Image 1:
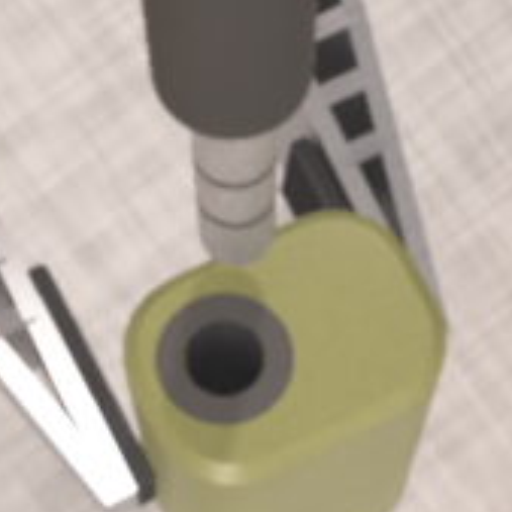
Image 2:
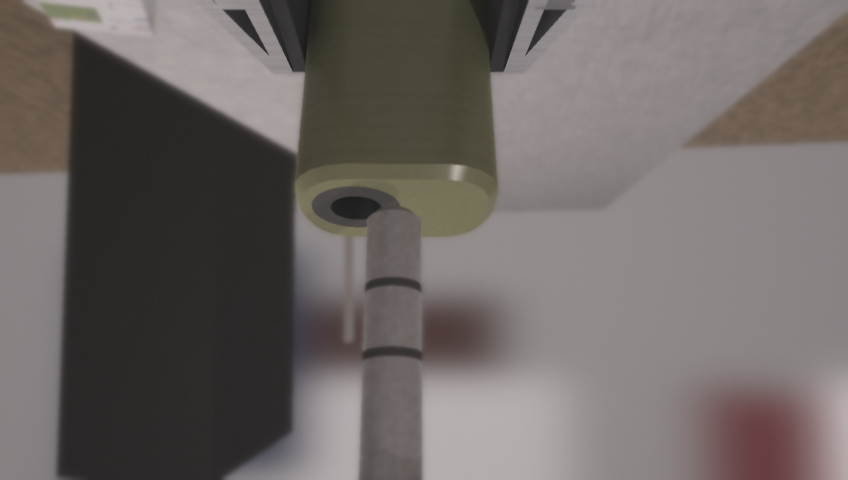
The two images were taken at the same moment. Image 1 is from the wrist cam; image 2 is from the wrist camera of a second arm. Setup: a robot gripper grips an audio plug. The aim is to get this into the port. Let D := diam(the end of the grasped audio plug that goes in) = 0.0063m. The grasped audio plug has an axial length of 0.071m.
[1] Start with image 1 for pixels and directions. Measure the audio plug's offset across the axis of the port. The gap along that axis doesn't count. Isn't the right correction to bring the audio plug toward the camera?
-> Yes
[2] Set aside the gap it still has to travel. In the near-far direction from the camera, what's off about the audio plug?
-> It's too far from the camera.
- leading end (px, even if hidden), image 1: (237, 234)
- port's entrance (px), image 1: (224, 358)
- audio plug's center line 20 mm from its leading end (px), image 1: (233, 130)
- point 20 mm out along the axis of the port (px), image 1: (219, 272)
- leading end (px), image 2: (394, 214)
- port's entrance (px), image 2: (356, 208)
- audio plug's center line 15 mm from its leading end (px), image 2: (392, 339)
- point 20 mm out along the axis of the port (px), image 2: (350, 358)
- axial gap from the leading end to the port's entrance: 4.8 mm
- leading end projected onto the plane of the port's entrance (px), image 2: (394, 179)
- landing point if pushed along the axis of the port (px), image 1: (237, 255)
